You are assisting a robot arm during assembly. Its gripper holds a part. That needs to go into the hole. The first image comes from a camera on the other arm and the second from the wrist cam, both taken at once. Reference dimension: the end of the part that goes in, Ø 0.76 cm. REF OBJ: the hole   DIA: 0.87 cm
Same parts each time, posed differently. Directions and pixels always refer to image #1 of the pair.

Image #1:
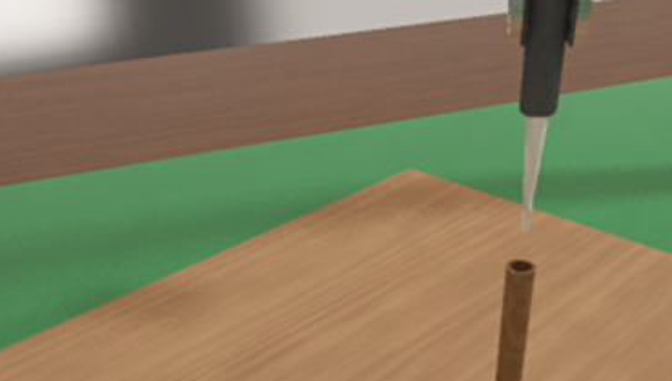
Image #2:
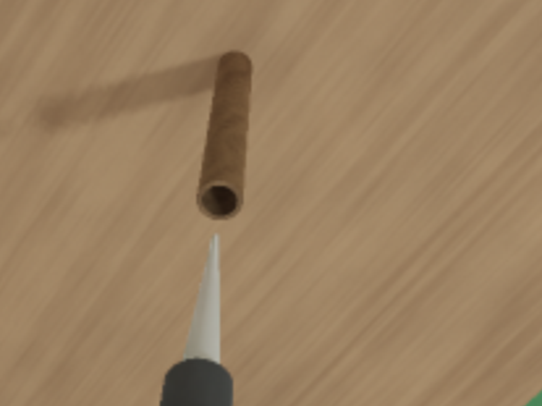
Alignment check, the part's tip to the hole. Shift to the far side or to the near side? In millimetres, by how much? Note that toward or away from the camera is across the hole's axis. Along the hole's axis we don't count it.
0.0 mm

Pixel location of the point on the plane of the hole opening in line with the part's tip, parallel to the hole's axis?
[520, 266]

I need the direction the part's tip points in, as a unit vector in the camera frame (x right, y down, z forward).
[0.05, 0.82, 0.58]

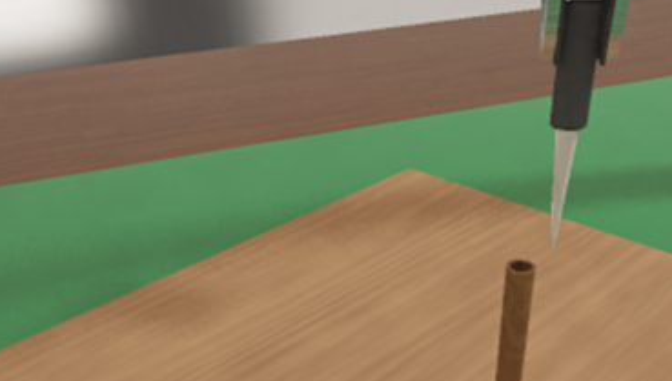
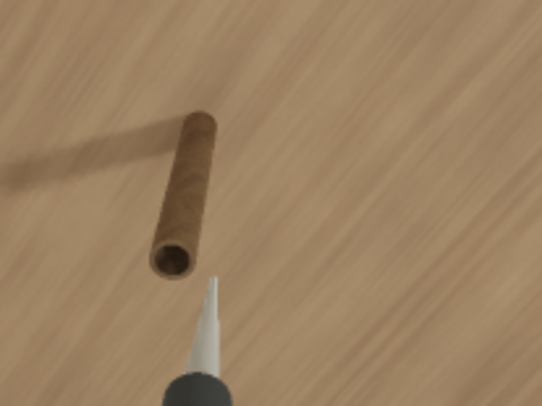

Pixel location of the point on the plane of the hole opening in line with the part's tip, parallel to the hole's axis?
[549, 267]

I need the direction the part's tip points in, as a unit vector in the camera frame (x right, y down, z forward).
[0.03, 0.86, 0.51]

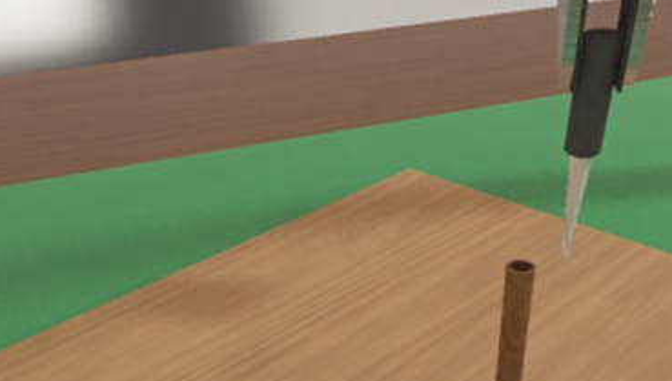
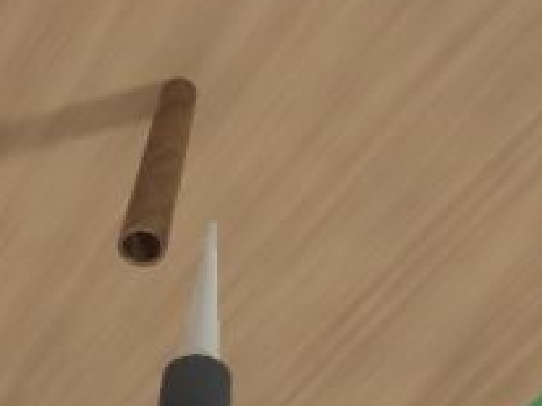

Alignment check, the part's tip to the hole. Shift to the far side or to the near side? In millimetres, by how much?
Near side, 7.9 mm

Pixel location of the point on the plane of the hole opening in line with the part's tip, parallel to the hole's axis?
[563, 260]

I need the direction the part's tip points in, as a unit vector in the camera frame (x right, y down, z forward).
[0.06, 0.79, 0.62]

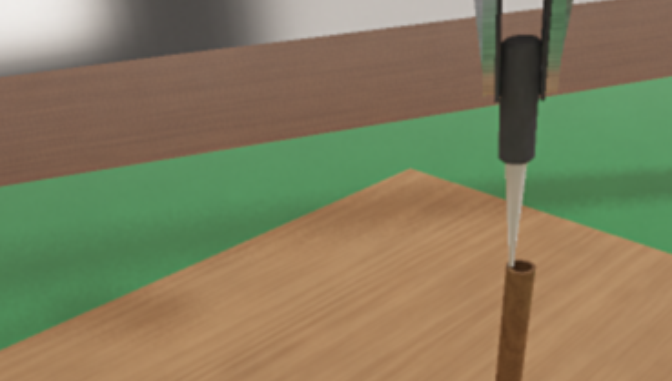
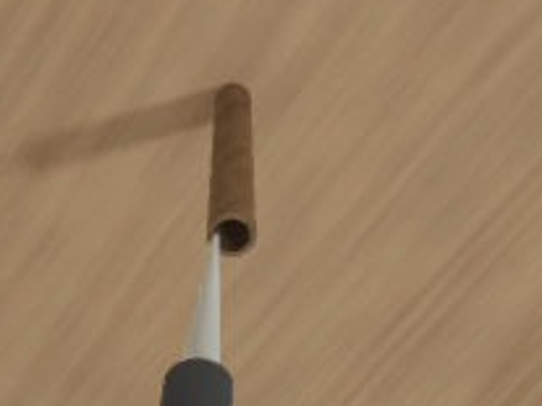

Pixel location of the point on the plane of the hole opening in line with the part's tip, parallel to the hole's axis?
[511, 266]

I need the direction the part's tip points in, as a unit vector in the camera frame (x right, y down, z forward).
[0.11, 0.78, 0.61]

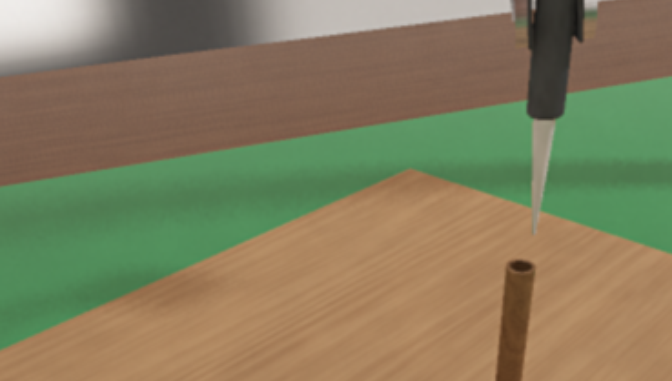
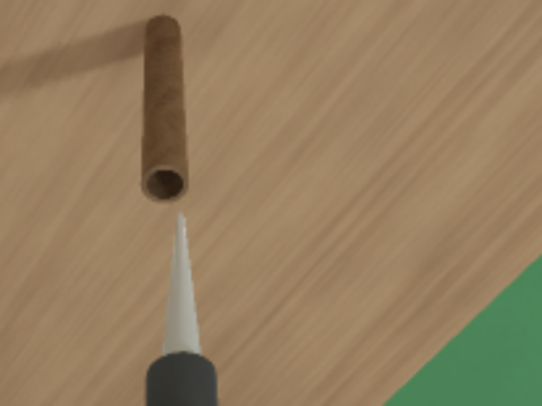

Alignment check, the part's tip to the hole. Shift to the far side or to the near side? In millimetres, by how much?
Near side, 1.4 mm

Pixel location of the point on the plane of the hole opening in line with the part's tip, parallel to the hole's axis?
[529, 265]

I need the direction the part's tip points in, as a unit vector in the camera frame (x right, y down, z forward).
[0.07, 0.82, 0.57]

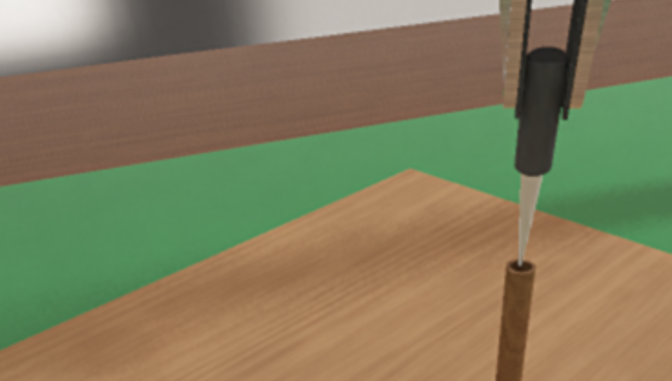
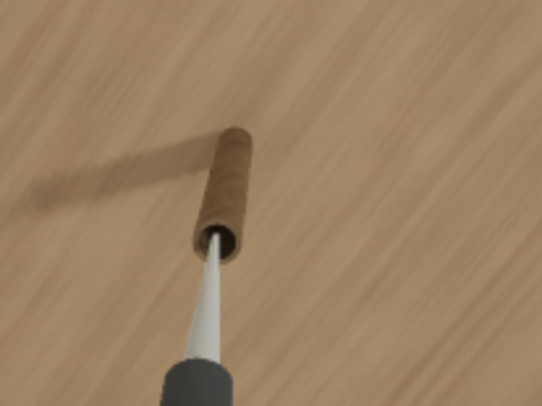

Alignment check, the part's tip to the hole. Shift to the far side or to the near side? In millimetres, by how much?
Near side, 1.4 mm

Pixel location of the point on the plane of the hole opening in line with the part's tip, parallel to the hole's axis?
[519, 264]

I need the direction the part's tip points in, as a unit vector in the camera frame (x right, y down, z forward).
[0.09, 0.67, 0.74]
